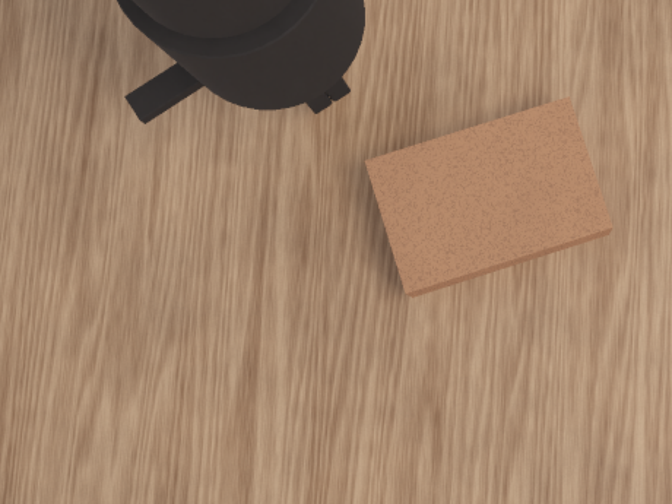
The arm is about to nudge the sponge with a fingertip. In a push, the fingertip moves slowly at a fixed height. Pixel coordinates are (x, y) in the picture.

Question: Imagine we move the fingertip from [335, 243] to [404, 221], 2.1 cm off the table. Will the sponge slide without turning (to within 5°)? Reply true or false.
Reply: true
